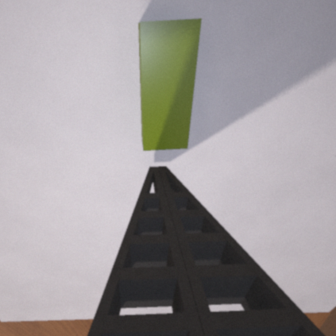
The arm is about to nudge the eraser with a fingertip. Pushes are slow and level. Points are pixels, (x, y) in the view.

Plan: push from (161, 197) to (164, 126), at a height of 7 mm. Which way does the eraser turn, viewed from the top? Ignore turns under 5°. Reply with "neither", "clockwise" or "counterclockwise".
neither

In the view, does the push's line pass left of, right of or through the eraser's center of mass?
Through it

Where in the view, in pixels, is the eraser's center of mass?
(165, 91)
